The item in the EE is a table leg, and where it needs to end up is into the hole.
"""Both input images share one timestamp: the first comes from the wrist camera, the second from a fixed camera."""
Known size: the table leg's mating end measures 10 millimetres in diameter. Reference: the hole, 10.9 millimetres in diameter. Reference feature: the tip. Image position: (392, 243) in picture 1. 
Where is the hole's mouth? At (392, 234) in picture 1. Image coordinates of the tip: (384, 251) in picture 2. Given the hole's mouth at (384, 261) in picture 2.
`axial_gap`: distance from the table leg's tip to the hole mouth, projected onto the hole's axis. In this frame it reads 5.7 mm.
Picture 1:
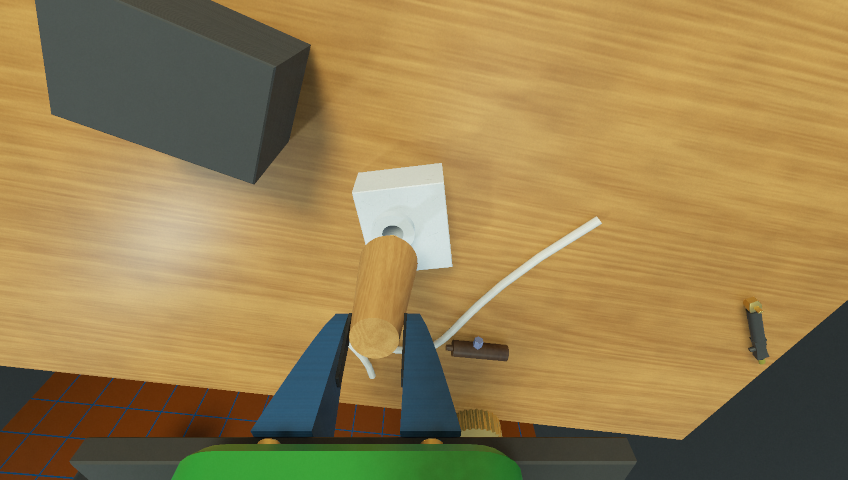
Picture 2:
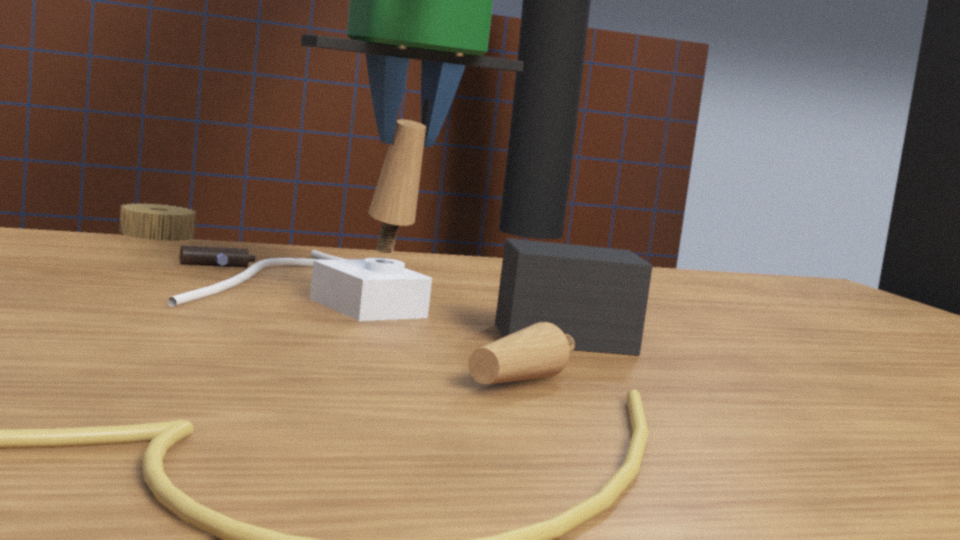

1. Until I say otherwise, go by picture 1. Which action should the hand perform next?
Tilt the table leg's tail end 11.7° away from the camera, pivoting on its tip. Move the table leg 0.002 m towards the camera. Then push it straight in.
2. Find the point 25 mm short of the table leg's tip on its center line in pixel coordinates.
(387, 267)
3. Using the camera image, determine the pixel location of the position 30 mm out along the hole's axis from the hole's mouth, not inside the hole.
(388, 272)
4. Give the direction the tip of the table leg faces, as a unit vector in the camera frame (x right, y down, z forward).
[0.01, -0.40, 0.92]
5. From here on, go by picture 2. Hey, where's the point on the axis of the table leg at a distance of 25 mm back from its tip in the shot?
(393, 209)
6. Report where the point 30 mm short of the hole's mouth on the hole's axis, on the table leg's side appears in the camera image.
(390, 208)
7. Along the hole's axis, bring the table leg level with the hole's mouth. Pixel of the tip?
(383, 261)
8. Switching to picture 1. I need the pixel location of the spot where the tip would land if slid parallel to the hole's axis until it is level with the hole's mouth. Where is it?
(393, 237)
